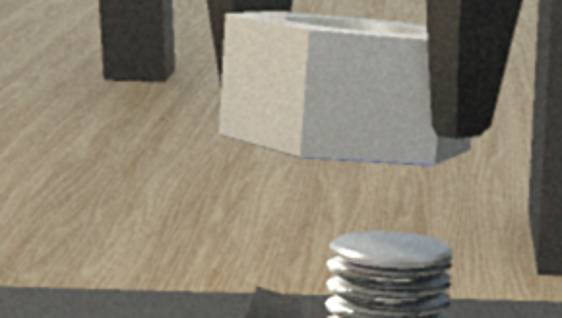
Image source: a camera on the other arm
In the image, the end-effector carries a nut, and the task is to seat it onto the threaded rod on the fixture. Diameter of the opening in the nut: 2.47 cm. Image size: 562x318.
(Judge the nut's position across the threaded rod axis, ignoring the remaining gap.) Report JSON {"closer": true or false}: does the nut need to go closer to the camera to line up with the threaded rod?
{"closer": false}
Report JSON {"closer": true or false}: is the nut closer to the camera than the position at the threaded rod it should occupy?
{"closer": true}
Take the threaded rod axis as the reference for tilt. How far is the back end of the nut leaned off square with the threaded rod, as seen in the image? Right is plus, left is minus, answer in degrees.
1.9°
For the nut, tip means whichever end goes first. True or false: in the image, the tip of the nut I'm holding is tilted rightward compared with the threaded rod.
False
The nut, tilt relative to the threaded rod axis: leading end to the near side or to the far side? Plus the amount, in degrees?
0.7° to the near side
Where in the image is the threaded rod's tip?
x=391, y=244
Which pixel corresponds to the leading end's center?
x=347, y=143
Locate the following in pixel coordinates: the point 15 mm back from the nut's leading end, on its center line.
x=354, y=57
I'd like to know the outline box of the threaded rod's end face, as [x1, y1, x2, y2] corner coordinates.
[333, 231, 449, 257]
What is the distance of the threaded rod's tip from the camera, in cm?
27.1 cm
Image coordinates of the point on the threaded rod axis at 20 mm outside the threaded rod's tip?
x=397, y=138
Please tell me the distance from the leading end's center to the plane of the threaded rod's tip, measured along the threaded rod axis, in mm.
20.6
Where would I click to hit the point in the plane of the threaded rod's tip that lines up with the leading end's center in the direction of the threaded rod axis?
x=342, y=258
